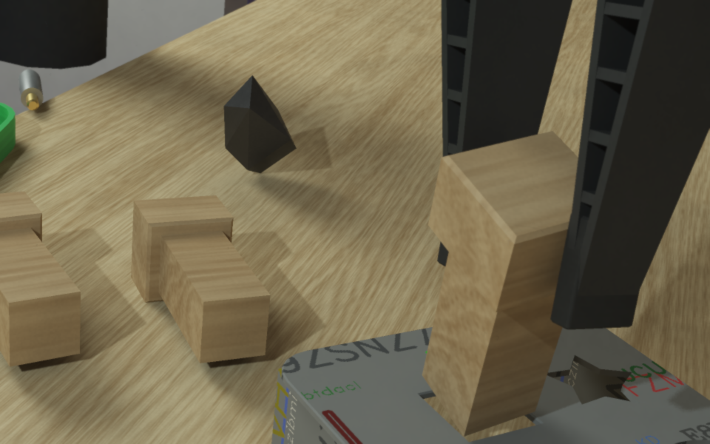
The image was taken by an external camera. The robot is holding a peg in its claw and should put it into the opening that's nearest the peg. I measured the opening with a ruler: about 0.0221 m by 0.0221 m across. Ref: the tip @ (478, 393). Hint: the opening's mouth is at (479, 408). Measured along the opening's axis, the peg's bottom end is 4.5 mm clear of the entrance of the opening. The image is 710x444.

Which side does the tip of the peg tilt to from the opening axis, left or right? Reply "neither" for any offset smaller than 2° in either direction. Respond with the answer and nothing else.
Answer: Left

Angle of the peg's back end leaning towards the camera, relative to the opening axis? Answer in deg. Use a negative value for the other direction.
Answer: +18
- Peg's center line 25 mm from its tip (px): (496, 324)
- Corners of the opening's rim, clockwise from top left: (419, 393), (489, 378), (541, 422), (469, 440)
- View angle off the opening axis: 59°
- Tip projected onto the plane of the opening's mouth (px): (475, 408)
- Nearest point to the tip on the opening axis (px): (482, 392)
